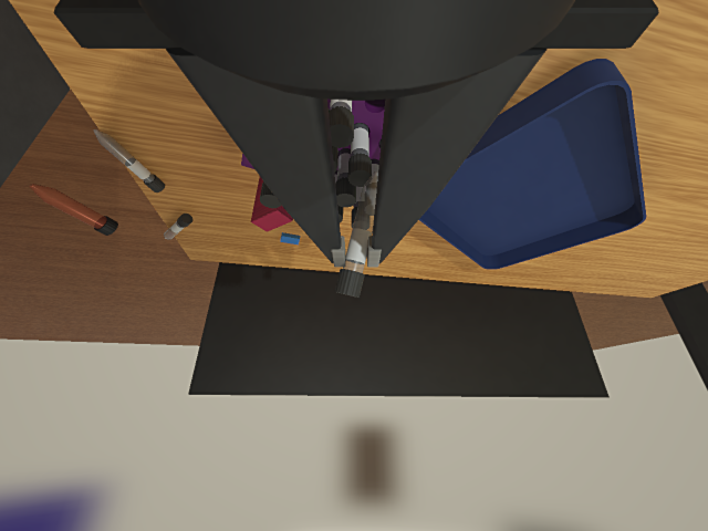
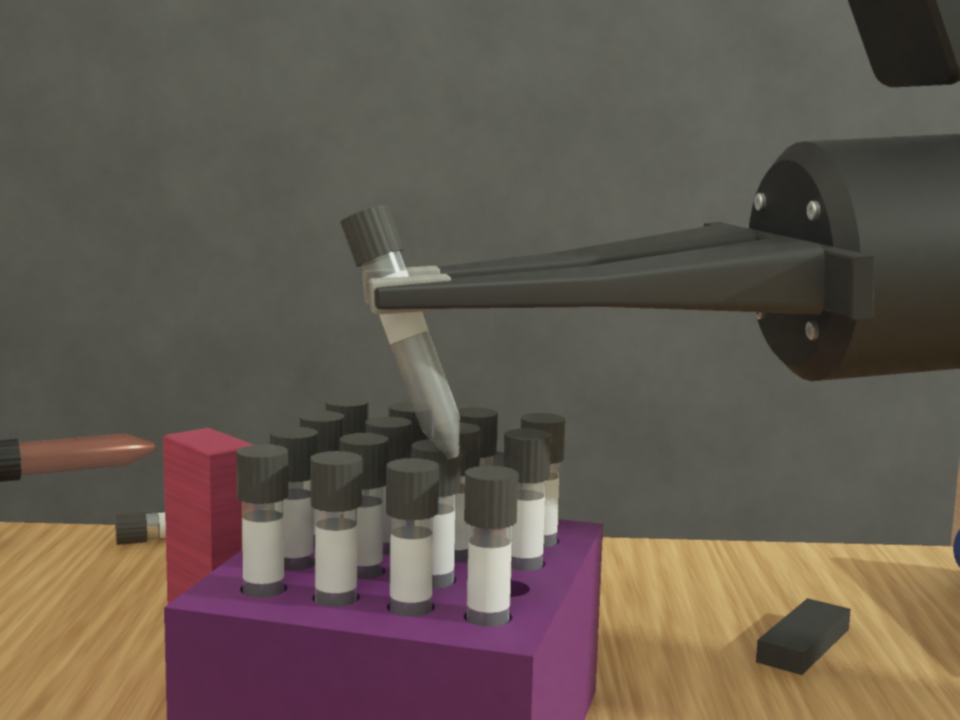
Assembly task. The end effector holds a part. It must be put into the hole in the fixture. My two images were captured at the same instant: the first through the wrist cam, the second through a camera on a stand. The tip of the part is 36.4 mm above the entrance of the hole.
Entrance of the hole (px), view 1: (375, 102)
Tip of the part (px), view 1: (376, 173)
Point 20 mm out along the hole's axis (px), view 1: (377, 127)
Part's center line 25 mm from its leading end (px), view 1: (365, 217)
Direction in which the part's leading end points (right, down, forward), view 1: [0.23, -0.97, 0.11]
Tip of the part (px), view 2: (453, 457)
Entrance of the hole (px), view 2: (506, 588)
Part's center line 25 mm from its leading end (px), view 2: (420, 366)
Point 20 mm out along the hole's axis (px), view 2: (509, 516)
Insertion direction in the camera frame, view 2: [-0.02, 0.98, 0.19]
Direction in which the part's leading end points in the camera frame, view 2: [0.34, 0.94, 0.01]
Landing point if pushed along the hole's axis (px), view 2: (450, 590)
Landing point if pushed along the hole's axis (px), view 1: (374, 127)

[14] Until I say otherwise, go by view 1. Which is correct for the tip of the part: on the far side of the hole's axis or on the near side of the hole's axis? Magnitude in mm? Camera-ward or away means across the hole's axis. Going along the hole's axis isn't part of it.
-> 15.1 mm to the far side

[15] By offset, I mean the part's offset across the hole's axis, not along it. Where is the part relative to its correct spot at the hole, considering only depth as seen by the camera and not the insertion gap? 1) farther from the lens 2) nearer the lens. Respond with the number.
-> 1

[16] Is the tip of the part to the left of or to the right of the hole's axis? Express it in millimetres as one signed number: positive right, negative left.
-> -1.5

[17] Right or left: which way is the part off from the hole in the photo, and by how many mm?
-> Left, 1.5 mm

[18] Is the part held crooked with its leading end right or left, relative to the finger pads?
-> Right

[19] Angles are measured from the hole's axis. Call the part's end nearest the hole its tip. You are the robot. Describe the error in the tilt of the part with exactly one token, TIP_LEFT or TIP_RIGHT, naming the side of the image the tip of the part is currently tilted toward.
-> TIP_RIGHT

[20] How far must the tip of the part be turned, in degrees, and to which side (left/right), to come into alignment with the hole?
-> 15 degrees, left

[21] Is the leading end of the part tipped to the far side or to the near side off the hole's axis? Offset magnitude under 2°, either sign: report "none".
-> Near side

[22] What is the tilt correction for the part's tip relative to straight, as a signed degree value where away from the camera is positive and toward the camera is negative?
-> +18°
